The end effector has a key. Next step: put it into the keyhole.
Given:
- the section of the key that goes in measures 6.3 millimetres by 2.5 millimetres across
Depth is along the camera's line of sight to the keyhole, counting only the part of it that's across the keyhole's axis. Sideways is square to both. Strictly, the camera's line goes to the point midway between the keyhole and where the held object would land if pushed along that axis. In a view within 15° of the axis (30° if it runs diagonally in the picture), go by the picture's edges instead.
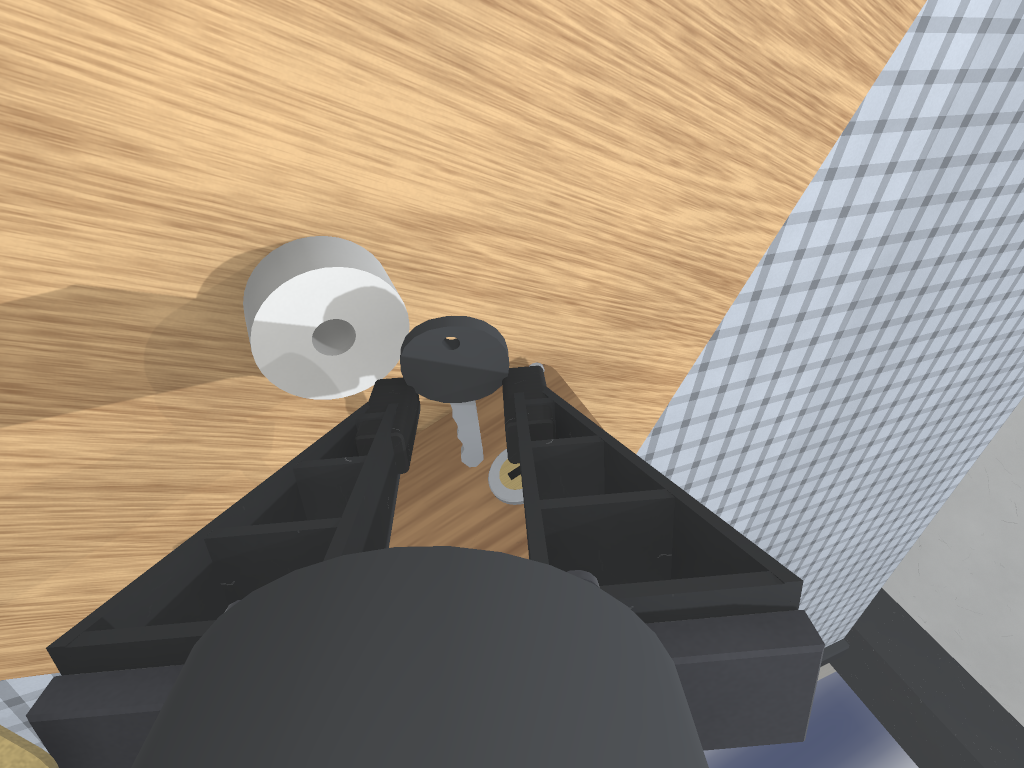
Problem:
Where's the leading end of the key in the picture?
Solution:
(472, 463)
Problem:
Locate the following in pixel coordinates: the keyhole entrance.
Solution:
(519, 470)
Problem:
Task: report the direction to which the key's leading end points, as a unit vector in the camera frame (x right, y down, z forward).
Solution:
[0.06, 0.68, 0.73]
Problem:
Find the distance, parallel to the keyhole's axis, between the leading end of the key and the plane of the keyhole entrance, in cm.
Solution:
0.99 cm
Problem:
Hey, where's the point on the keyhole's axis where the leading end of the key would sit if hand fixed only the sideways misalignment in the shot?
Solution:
(506, 452)
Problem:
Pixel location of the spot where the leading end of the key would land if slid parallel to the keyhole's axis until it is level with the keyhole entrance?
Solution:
(486, 481)
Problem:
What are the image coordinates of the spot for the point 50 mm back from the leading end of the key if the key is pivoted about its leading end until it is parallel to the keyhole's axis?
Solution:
(382, 345)
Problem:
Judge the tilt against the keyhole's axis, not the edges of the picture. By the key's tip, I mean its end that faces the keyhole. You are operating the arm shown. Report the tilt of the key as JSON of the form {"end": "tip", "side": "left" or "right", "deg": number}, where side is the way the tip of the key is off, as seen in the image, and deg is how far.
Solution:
{"end": "tip", "side": "left", "deg": 16}
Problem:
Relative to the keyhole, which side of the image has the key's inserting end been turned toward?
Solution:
Left
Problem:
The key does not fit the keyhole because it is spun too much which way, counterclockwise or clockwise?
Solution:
clockwise
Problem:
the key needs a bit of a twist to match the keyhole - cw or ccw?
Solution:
ccw
